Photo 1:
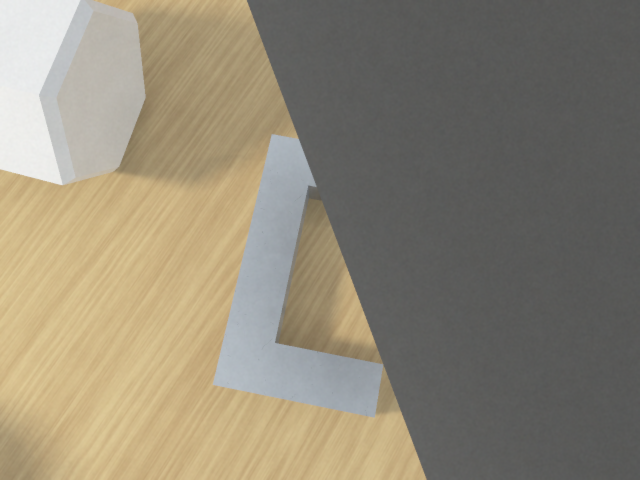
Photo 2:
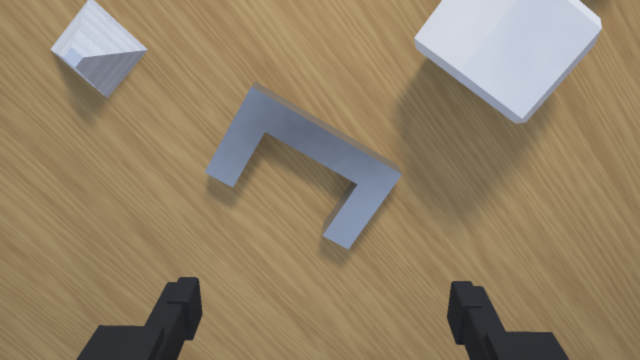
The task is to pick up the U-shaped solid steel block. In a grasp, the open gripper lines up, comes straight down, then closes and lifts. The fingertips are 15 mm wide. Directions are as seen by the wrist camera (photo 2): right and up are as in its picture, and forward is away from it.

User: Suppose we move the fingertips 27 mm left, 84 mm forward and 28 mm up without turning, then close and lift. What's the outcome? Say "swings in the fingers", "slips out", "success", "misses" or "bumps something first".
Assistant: bumps something first
